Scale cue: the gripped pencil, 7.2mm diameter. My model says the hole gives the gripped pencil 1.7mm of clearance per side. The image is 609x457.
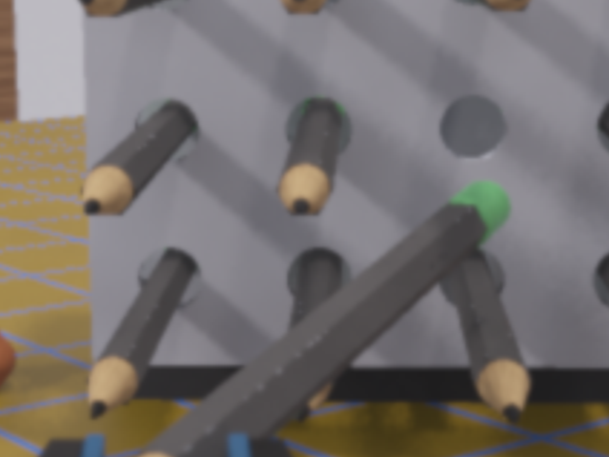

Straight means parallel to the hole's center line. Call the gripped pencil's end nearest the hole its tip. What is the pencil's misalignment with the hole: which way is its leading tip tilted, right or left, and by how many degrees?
Right, 20 degrees
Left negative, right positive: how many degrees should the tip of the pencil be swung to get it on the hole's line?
-20°
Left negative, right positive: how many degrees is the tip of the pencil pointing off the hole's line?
20°
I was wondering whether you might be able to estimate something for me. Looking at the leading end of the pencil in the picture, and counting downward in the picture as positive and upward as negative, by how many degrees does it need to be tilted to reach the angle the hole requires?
+6°
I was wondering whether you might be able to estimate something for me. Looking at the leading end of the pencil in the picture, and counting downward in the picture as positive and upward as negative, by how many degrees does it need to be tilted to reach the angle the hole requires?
+6°
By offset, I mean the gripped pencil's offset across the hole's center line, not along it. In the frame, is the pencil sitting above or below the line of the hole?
Below
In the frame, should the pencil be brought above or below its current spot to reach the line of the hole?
Above
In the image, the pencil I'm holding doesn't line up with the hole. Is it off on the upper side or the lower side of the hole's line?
lower
